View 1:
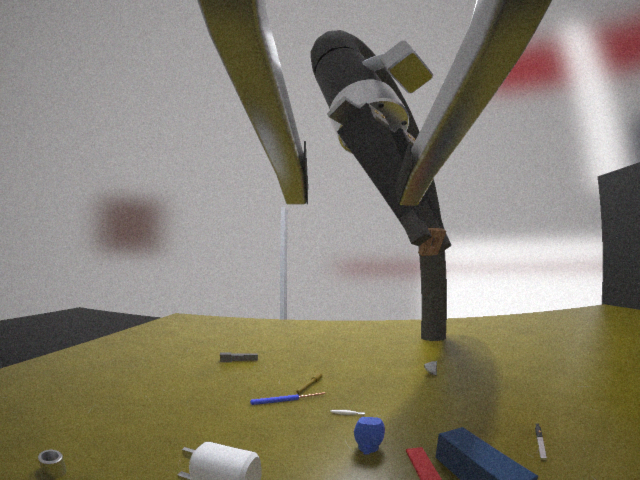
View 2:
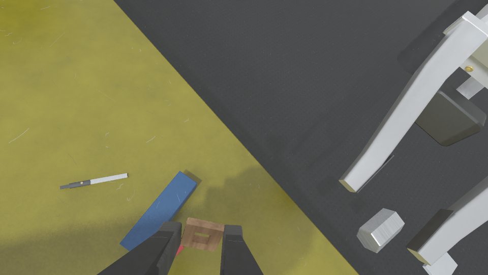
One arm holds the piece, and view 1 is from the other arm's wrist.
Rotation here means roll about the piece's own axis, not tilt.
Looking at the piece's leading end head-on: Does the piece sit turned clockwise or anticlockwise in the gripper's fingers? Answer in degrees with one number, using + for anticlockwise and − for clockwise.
13
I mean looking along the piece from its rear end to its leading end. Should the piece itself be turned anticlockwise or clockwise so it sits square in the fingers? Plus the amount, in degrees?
13° anticlockwise
